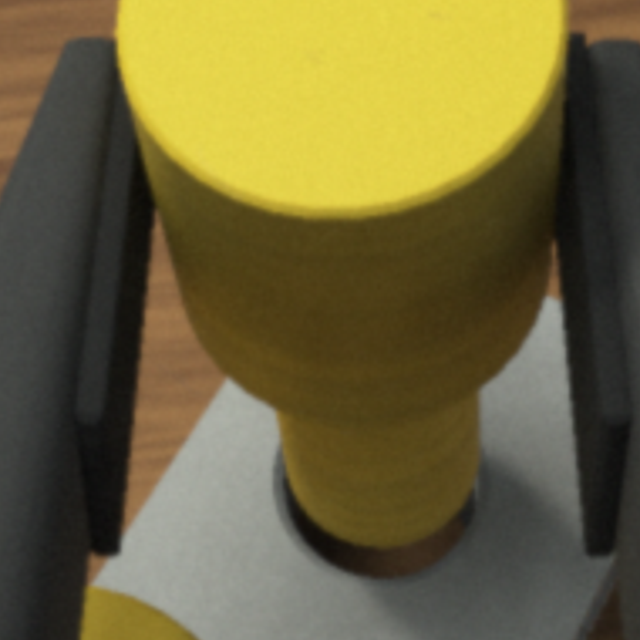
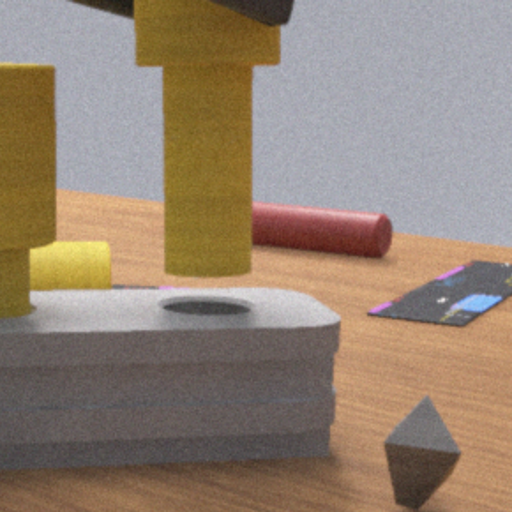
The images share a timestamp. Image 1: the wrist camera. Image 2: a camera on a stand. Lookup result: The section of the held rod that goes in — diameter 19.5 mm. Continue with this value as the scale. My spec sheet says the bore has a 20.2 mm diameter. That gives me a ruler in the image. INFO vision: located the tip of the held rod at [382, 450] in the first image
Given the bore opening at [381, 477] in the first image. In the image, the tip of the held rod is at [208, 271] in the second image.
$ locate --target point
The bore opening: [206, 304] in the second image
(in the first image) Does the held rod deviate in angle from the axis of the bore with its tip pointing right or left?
right
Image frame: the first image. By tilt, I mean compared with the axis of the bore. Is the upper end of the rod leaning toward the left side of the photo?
Yes
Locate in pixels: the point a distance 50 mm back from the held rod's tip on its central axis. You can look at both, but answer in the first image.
[360, 218]
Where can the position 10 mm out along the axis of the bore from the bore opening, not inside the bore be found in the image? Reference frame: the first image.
[382, 441]
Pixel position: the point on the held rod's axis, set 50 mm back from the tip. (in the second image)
[207, 37]
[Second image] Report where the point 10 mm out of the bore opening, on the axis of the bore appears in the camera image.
[208, 260]
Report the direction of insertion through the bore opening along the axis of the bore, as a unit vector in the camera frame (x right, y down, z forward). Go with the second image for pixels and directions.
[-0.02, 0.96, 0.29]
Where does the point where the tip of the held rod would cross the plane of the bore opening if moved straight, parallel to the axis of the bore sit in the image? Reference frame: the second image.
[207, 304]
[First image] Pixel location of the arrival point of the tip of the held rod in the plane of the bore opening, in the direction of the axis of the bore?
[381, 477]
